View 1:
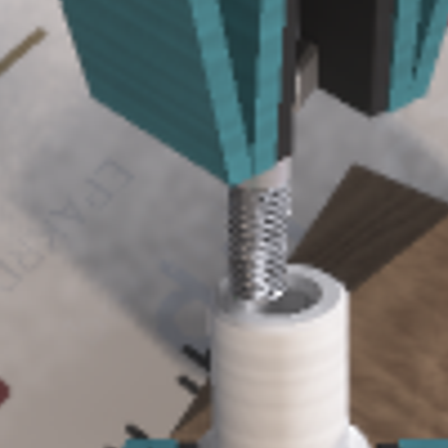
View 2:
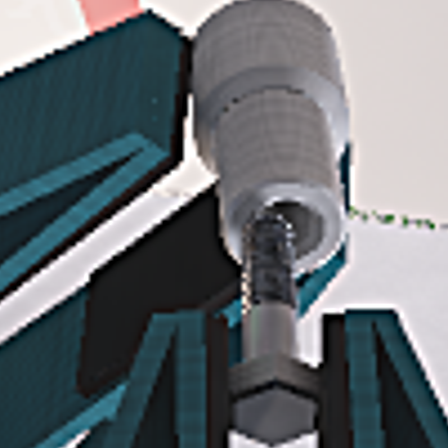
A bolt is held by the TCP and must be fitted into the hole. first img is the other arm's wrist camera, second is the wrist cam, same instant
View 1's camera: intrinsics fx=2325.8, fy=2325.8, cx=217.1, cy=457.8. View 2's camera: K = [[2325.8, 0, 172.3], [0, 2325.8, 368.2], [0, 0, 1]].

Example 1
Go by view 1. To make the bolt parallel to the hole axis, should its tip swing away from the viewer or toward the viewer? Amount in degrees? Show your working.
Tip at [256, 286]
10 mm back along its center line: [259, 157]
If it were straight, that would be at [252, 148]
The difference has a component of 8.1 px toward the viewer
At about 6.81 px/mm, that's 8.1 / 6.81 = 1.2 mm
Its rear end leans asin(1.2 / 10) = 7° that way, so its tip points away from the viewer
Final answer: Toward, 7 degrees

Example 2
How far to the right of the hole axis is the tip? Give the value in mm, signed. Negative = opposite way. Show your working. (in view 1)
Tip at [256, 286], hole at [277, 293]
Gap along the axis ≈ 0.9 mm
Pushed straight in, it lands at [256, 298]
Its miss has a component of 21.1 px to the left
Scale that way ≈ 15.05 px/mm
Offset = 21.1 / 15.05 = 1.4 mm
Final answer: -1.4
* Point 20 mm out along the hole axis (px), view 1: [270, 10]
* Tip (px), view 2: [266, 233]
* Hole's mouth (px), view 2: [285, 230]
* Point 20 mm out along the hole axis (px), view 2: [309, 410]
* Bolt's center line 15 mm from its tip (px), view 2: [273, 385]
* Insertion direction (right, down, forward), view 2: [-0.05, -0.65, 0.76]
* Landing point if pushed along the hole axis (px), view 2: [265, 225]
